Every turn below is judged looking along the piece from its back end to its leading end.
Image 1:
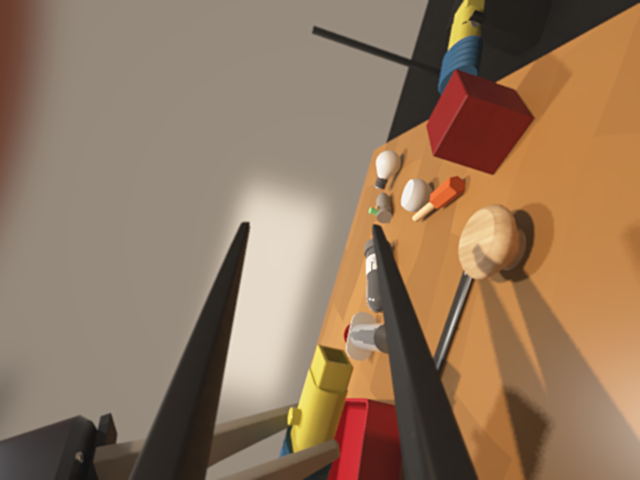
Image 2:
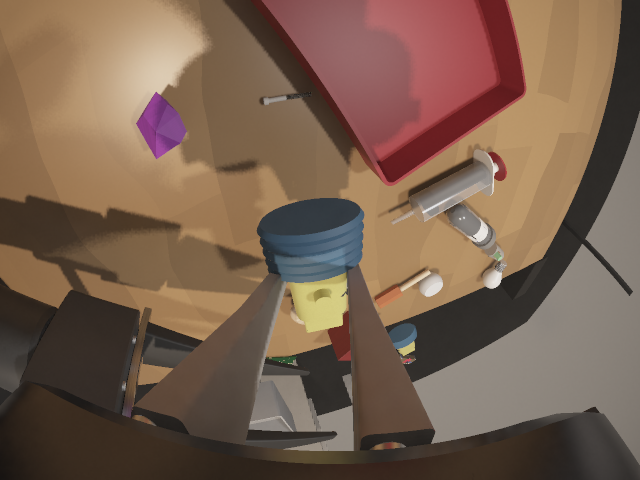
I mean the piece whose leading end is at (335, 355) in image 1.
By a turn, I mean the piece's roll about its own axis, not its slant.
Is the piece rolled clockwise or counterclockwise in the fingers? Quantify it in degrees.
counterclockwise, 13.3°

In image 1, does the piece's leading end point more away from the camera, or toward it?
toward
